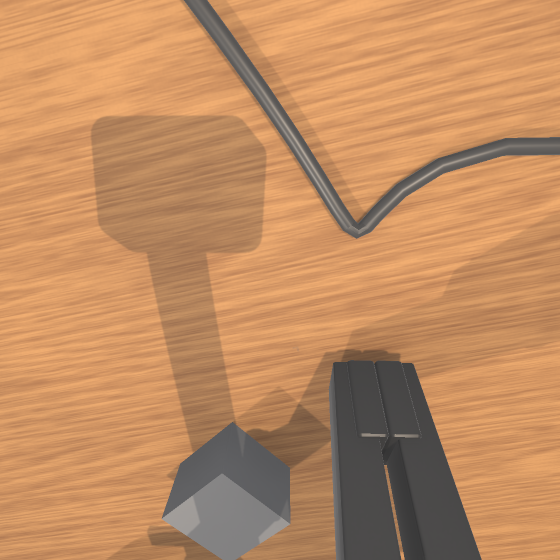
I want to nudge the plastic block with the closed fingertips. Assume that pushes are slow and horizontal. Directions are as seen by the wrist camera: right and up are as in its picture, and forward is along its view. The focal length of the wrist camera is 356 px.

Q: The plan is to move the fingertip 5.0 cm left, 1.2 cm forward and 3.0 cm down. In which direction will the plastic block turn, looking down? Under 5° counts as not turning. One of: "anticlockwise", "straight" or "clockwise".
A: anticlockwise
